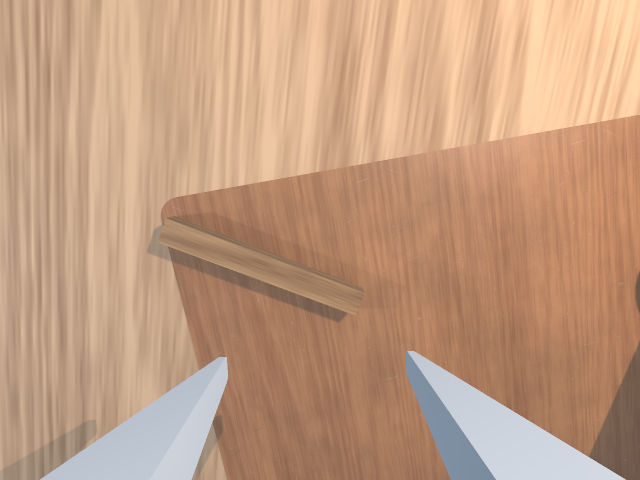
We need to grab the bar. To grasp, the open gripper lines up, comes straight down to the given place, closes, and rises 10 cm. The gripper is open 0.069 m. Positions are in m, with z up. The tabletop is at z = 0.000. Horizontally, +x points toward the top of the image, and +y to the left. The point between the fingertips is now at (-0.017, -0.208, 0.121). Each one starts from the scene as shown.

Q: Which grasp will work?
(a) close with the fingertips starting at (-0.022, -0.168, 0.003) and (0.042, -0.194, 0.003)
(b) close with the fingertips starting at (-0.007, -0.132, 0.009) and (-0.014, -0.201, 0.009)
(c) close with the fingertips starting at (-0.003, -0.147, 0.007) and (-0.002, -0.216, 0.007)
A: (a)
